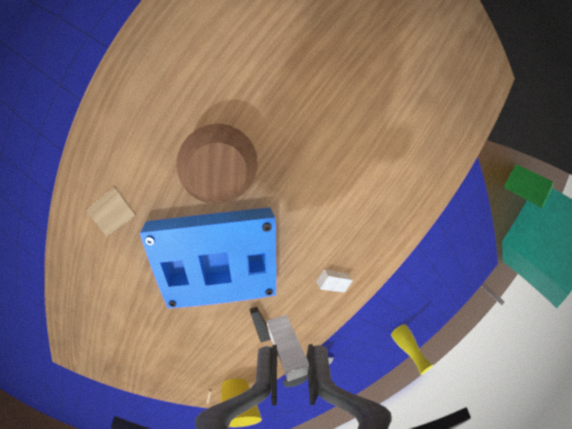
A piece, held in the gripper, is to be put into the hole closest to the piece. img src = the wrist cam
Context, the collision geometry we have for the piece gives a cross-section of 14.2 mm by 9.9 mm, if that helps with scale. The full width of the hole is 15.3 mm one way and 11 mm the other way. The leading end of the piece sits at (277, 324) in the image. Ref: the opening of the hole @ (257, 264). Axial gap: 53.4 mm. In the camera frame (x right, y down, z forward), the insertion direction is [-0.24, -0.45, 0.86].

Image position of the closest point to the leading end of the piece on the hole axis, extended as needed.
(275, 328)
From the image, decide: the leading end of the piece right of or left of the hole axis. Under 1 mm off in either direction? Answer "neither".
right
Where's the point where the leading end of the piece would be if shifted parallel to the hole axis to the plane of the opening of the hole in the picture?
(258, 260)
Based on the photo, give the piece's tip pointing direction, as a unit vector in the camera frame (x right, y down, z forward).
[-0.33, -0.53, 0.78]
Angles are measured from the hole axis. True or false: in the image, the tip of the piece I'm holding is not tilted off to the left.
False
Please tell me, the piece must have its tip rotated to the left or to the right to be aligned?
To the right.
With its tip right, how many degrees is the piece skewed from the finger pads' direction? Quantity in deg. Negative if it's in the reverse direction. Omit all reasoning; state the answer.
-19
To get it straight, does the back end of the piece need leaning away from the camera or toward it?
Toward the camera
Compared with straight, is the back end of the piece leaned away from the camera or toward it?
Away from the camera
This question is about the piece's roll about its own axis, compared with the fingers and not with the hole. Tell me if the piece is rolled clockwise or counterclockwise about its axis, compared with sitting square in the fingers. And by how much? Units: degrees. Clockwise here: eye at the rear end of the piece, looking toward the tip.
counterclockwise, 4°
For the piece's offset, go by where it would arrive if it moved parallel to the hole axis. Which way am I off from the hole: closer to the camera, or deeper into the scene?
Closer to the camera.
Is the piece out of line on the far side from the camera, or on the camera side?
On the camera side, 2.7 mm.
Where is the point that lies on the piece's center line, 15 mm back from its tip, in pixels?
(288, 350)
